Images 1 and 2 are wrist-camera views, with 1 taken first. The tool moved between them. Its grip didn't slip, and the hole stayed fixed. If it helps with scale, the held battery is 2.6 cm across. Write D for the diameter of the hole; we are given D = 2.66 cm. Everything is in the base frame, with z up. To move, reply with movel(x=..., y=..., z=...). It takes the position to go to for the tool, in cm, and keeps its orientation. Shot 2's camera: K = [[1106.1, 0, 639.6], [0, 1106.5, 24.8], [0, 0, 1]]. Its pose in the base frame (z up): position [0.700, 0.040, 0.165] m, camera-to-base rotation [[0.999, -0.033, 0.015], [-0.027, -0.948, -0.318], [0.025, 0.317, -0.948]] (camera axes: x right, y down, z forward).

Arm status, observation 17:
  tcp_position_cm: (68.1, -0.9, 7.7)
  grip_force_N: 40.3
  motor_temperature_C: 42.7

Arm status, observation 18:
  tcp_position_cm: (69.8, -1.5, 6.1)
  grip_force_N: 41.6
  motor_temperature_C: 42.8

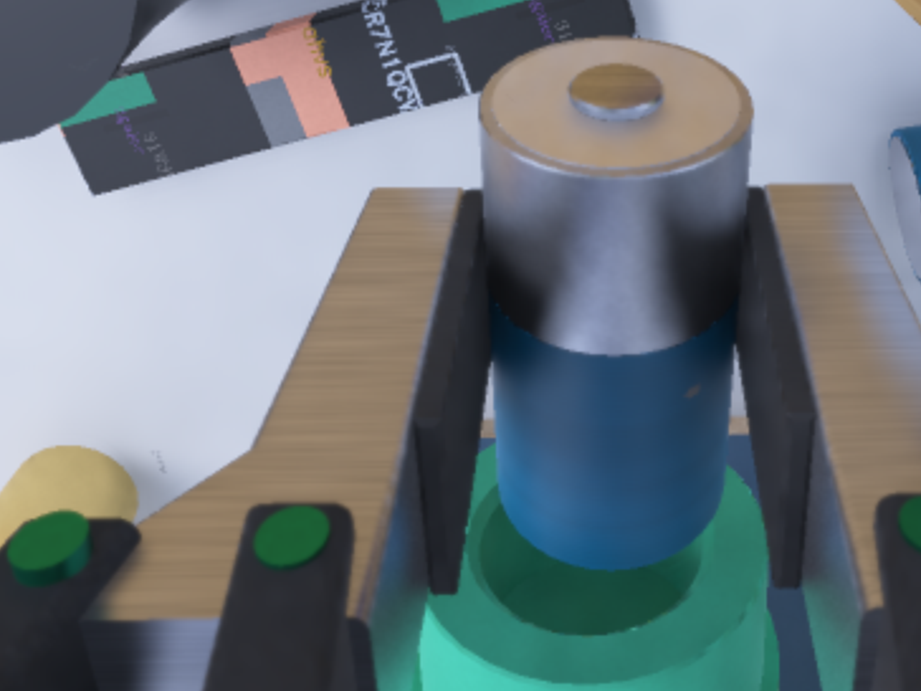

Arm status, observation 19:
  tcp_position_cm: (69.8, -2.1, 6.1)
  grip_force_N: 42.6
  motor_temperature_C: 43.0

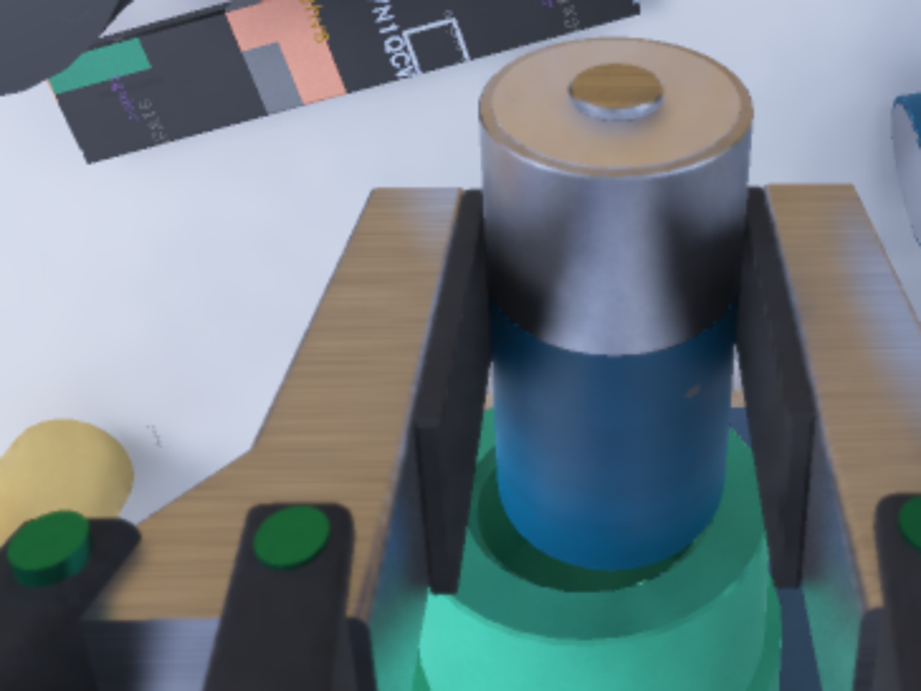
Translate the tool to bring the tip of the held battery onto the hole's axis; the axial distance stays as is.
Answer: movel(x=69.6, y=-2.1, z=6.0)
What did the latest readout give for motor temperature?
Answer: 43.0 C
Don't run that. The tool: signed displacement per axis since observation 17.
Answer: (1.7, -1.2, -1.6)
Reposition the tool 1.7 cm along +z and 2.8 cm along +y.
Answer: movel(x=69.8, y=0.7, z=7.8)
